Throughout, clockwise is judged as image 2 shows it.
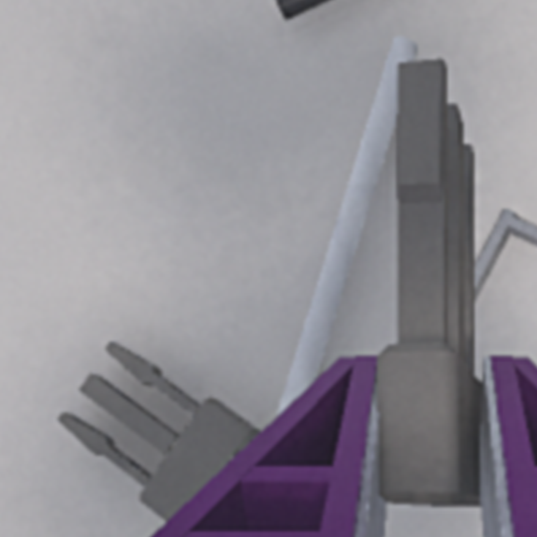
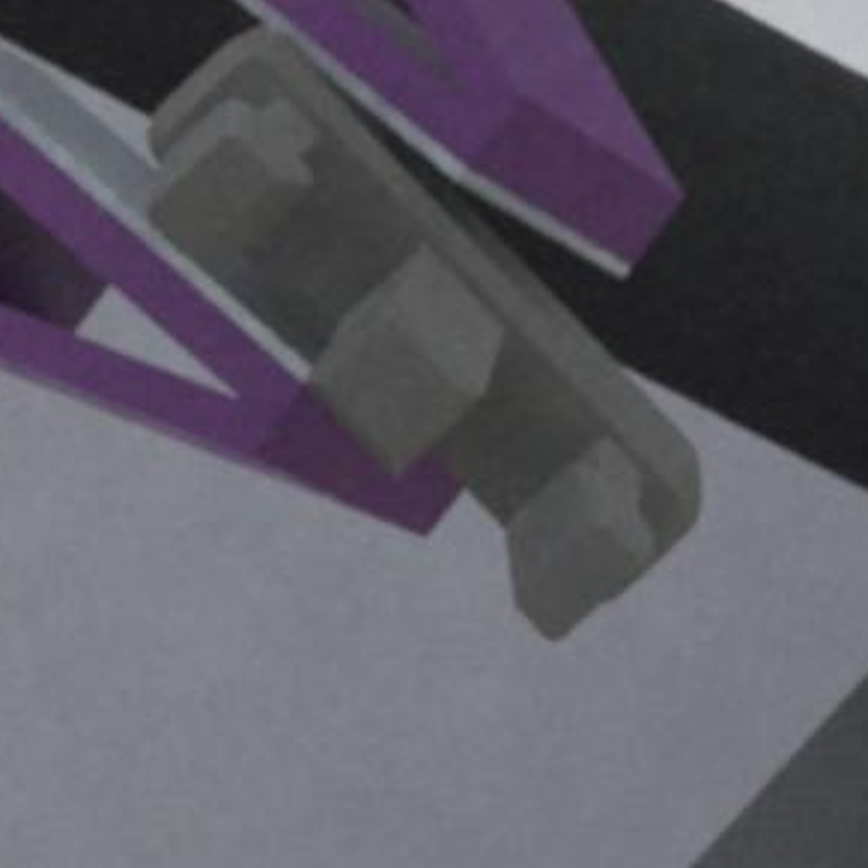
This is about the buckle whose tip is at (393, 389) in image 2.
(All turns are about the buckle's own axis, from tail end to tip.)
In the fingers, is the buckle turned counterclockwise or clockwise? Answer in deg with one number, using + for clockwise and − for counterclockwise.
10
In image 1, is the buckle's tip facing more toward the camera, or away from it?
Away
